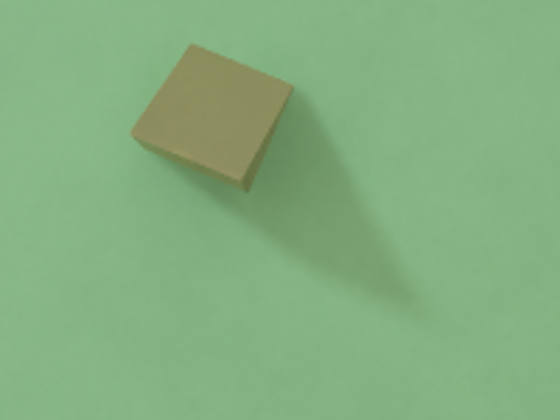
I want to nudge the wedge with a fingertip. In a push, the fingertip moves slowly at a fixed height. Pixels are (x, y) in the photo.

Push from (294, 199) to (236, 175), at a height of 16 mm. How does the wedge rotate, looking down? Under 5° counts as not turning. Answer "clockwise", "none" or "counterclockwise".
clockwise
